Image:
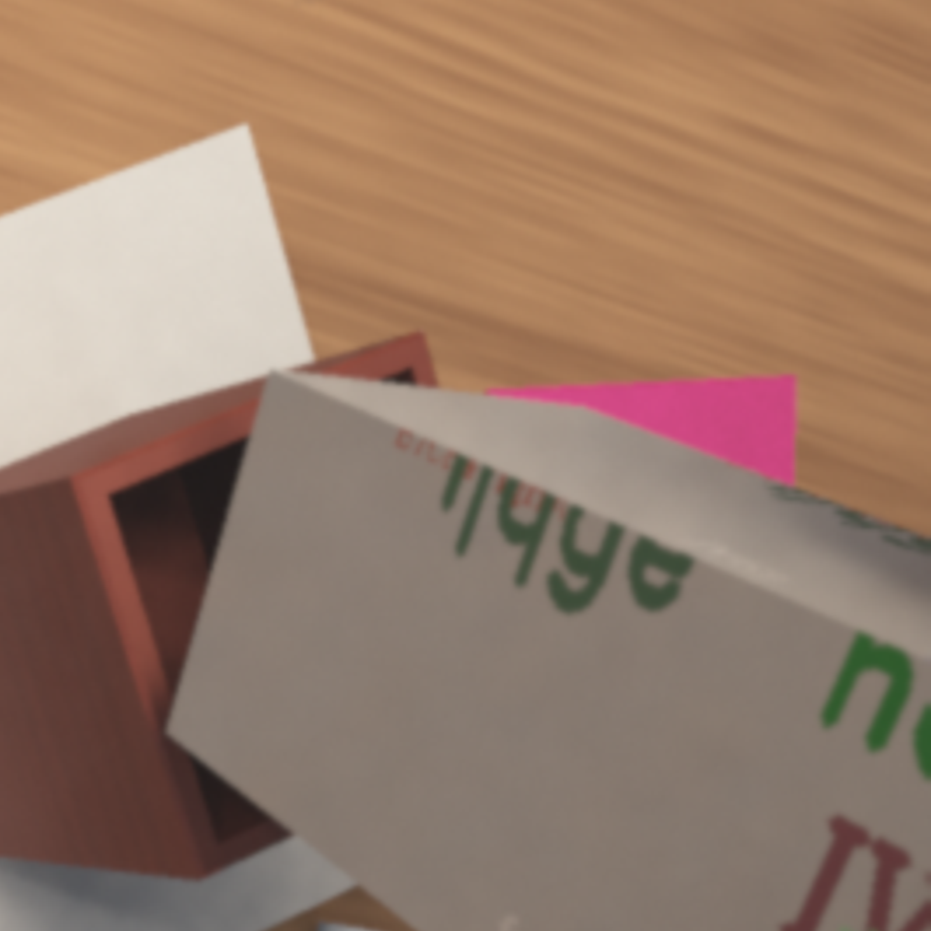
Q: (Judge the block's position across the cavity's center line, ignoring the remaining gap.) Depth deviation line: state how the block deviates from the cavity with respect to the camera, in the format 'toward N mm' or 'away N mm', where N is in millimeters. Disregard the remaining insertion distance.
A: toward 1.0 mm
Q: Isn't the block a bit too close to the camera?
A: Yes
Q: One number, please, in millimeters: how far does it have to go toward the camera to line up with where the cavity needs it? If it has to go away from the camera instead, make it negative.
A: -1.0 mm
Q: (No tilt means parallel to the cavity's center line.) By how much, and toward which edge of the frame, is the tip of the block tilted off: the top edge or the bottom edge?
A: 21° toward the top edge
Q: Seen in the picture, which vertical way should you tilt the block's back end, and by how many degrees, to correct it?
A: Up, 21°
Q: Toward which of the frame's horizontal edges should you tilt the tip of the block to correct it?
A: Toward the bottom edge
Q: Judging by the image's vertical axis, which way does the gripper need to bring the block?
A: Down
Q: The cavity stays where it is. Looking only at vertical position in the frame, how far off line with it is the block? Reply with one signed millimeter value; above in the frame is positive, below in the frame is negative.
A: +2.1 mm
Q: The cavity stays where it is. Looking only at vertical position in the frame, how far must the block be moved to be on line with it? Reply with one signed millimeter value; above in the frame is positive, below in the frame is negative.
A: -2.1 mm
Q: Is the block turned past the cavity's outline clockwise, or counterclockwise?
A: clockwise
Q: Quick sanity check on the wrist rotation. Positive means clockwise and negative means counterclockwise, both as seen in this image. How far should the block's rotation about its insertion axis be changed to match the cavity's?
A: -25°
